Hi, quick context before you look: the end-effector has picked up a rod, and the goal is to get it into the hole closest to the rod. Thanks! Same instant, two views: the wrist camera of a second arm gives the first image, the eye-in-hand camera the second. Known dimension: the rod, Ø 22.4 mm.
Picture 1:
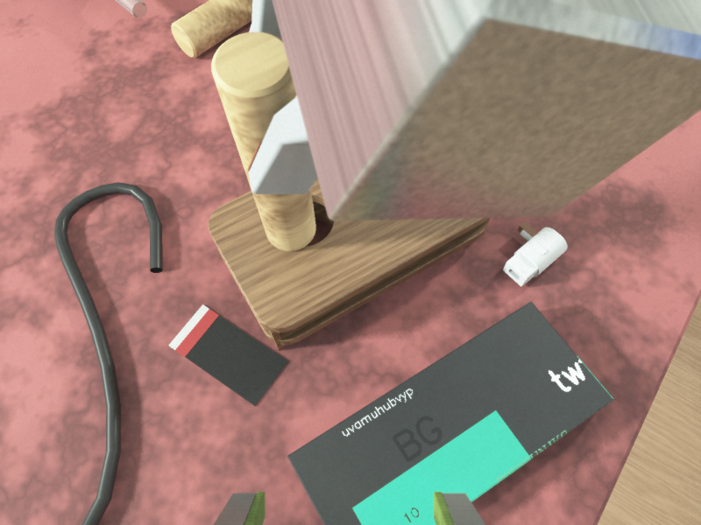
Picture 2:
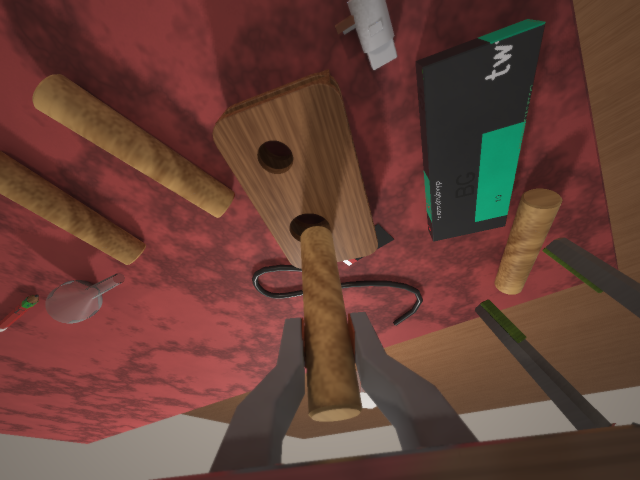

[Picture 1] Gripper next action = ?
Tilt the rod's tail end 6 degrees away from the camera, pivoting on its leading end. Move the rod 6 mm right and 4 mm away from the camera. Then push it straight in.
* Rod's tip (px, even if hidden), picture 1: (291, 229)
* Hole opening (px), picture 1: (303, 219)
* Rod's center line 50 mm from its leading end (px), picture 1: (277, 170)
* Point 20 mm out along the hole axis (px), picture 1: (298, 194)
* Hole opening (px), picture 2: (309, 229)
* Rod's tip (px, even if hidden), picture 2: (316, 237)
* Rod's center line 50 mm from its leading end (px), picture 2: (323, 298)
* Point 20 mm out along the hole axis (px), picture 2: (308, 250)
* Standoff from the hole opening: 1 mm
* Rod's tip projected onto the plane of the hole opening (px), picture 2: (316, 235)
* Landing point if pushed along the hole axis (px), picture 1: (291, 230)
